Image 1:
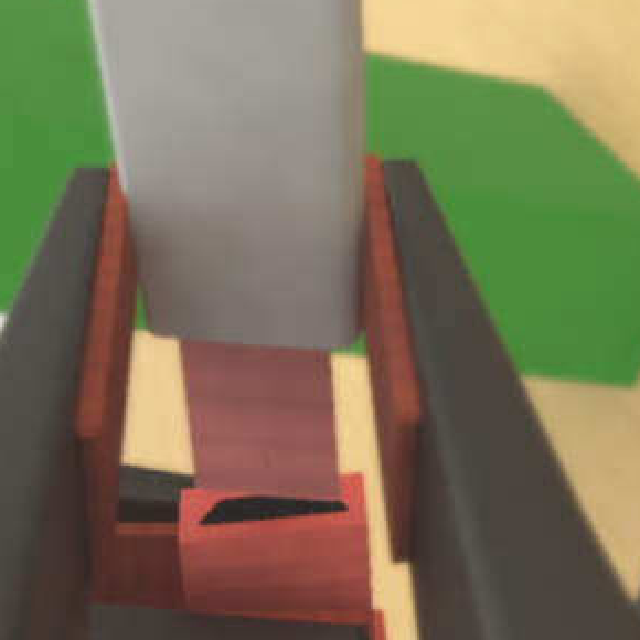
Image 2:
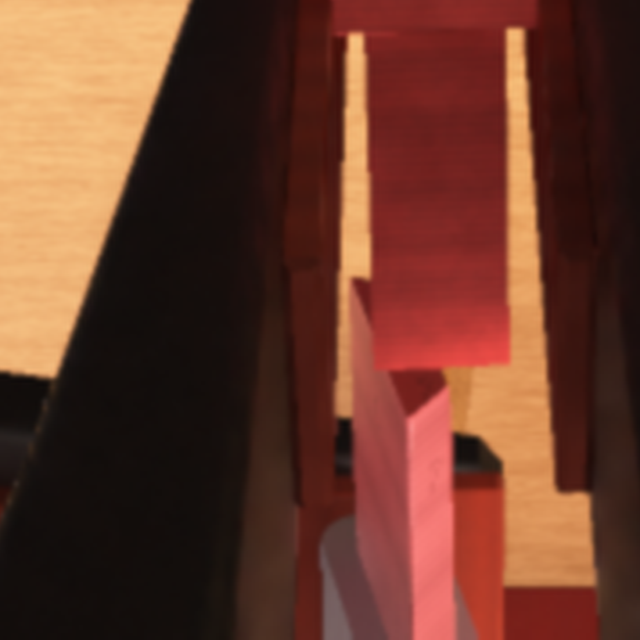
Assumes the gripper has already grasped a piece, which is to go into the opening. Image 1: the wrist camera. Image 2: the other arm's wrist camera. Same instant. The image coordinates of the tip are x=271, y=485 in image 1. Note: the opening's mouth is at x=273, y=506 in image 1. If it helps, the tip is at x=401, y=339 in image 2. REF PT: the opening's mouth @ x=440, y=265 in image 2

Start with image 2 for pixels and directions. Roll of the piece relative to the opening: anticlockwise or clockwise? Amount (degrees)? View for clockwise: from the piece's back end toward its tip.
clockwise, 14°
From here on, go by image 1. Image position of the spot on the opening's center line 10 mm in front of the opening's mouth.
x=266, y=430
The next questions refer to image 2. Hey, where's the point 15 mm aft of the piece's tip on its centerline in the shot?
x=407, y=548
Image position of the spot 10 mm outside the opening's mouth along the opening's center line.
x=442, y=409
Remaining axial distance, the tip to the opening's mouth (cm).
0.5 cm
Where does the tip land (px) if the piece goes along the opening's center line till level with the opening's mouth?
x=399, y=266
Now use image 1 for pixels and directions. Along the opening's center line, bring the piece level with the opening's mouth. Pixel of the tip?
x=274, y=522
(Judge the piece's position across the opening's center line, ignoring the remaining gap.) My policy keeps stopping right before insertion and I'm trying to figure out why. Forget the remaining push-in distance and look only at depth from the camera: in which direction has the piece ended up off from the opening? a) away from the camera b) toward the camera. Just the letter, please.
b
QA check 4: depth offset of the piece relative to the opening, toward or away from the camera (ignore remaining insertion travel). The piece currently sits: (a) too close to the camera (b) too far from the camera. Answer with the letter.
a
